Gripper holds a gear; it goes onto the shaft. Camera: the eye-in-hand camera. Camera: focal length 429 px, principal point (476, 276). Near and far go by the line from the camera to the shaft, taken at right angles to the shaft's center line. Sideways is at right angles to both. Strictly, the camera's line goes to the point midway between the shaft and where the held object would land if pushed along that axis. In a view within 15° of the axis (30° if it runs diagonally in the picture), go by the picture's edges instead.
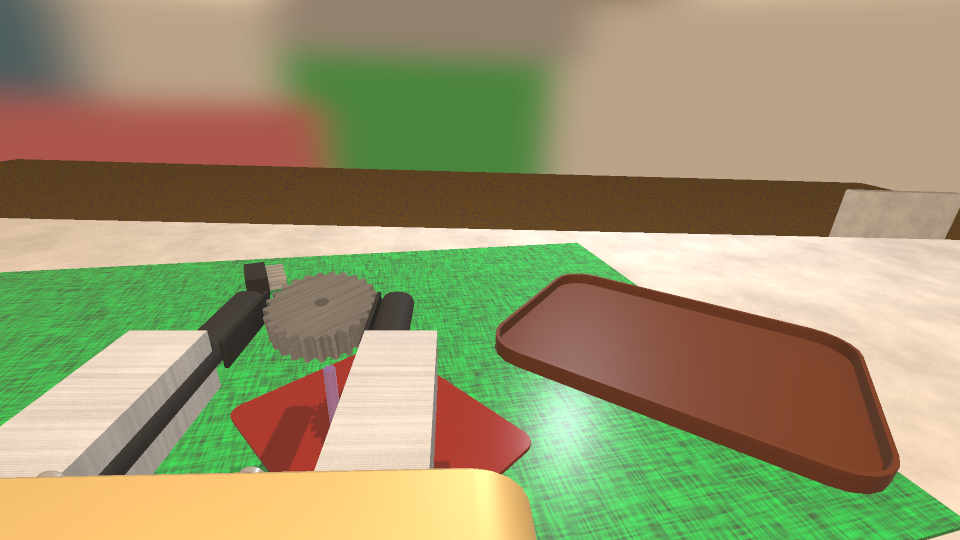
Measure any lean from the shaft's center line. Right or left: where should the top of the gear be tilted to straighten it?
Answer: right
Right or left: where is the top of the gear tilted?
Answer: left
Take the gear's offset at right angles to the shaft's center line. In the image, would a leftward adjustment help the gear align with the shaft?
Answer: Yes
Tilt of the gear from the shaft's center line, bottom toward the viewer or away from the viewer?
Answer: away
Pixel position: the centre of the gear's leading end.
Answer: (326, 324)
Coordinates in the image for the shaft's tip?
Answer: (329, 368)
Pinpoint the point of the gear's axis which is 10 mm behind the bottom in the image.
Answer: (322, 305)
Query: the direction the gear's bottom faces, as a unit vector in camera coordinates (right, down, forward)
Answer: [-0.05, 0.82, 0.57]
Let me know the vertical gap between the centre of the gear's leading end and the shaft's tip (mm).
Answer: 23
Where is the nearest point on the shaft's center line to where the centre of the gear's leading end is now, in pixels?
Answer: (323, 324)
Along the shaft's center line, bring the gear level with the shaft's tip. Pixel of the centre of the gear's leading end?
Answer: (331, 368)
